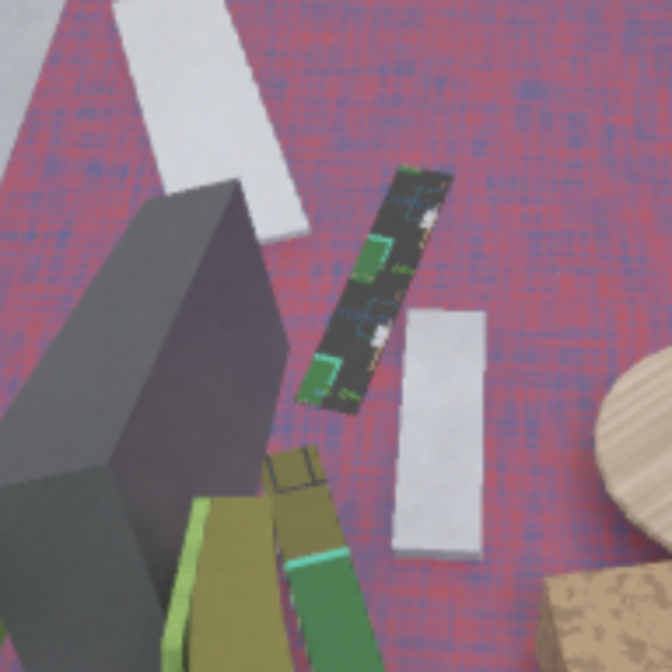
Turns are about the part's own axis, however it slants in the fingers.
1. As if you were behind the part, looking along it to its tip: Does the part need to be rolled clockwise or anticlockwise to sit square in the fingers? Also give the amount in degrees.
clockwise, 15°
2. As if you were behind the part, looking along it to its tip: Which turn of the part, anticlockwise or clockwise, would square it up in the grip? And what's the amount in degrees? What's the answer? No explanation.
clockwise, 15°
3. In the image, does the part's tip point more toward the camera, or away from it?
away
